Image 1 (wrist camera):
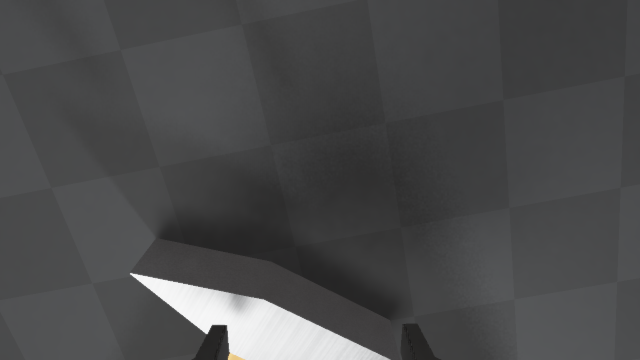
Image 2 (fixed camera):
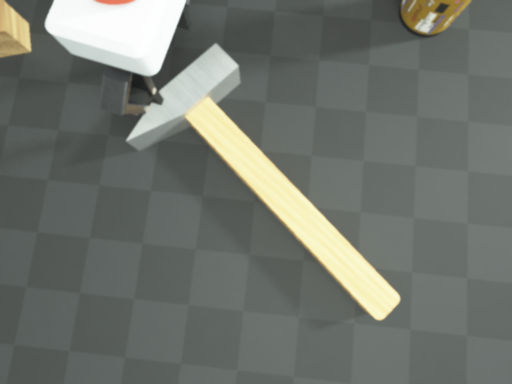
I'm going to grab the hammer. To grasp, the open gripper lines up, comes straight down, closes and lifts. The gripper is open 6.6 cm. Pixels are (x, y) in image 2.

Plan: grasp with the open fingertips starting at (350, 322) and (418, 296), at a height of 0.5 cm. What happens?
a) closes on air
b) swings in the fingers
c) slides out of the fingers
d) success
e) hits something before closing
c
